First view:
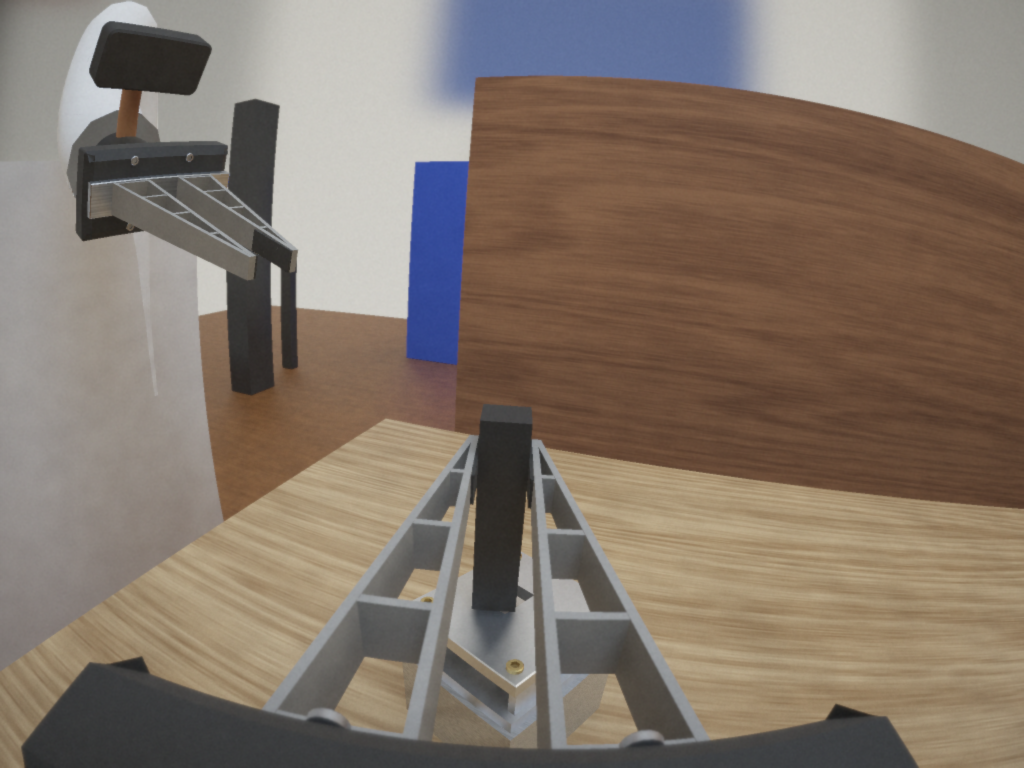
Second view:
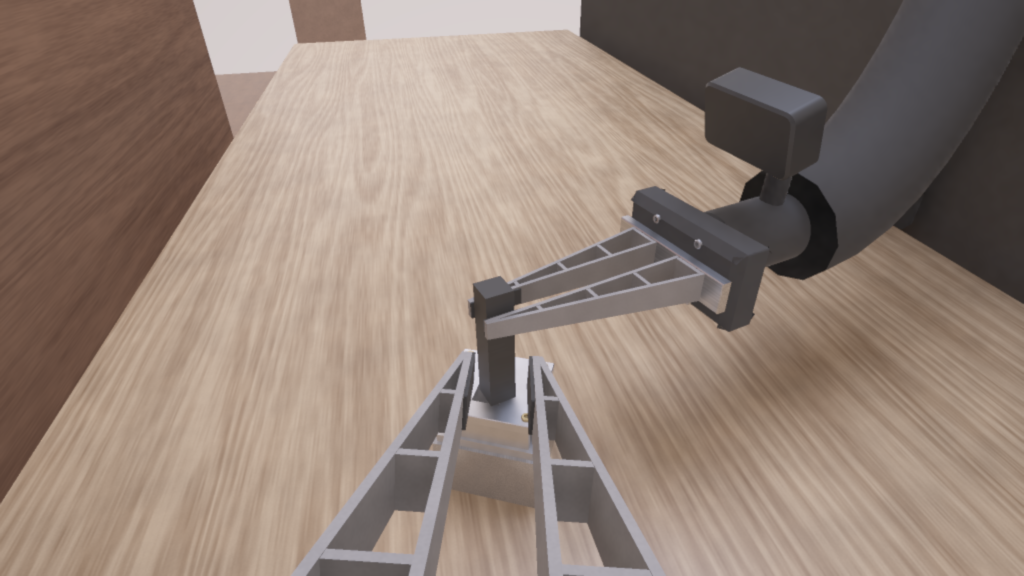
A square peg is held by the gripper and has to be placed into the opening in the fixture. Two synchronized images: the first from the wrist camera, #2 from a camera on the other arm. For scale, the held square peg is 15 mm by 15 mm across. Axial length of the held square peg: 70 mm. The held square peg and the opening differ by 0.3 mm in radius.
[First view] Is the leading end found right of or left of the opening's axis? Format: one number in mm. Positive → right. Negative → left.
-3.4

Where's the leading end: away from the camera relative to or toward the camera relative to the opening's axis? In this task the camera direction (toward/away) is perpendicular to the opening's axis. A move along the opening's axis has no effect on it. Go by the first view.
toward

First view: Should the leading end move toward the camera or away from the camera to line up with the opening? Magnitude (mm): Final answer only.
away, 3.6 mm

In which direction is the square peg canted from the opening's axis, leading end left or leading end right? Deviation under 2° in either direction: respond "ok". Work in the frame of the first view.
ok

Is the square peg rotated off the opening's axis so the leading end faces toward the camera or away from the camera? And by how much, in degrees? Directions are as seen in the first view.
0°
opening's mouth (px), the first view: (504, 594)
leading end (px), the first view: (494, 597)
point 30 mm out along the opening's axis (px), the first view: (509, 526)
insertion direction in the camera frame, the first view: [-0.07, 0.96, 0.27]
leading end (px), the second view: (497, 393)
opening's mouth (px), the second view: (489, 392)
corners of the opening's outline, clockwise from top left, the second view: (480, 381), (506, 385), (498, 405), (471, 400)
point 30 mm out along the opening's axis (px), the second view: (487, 351)
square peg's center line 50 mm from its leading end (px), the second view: (494, 320)
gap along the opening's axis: 1.3 mm
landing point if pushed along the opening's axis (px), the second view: (497, 394)
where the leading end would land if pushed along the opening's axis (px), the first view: (494, 599)
